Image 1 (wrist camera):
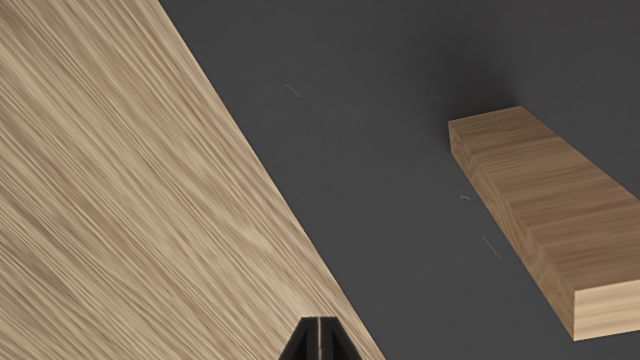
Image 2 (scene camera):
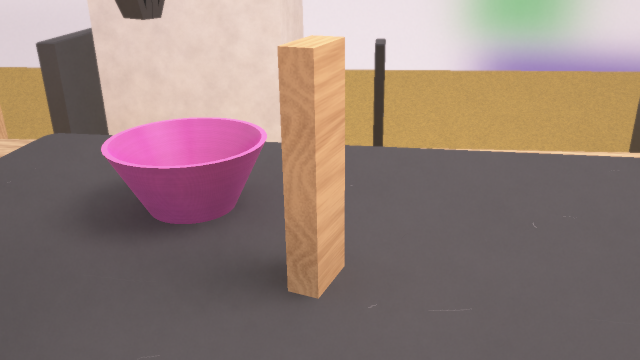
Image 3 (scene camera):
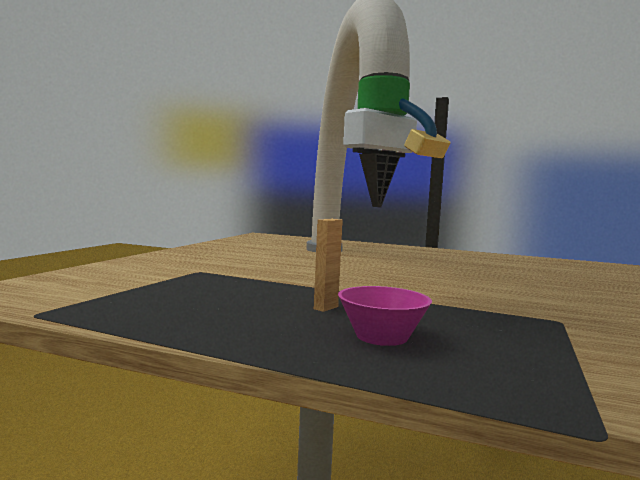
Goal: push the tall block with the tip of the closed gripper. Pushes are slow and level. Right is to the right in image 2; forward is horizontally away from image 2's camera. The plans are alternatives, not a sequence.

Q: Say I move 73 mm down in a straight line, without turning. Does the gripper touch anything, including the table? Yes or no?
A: No

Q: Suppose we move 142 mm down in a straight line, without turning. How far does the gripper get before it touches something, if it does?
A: About 136 mm

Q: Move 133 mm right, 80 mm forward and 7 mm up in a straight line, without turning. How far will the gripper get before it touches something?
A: All the way

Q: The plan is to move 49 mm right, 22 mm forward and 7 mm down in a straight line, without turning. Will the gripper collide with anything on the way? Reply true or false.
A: false
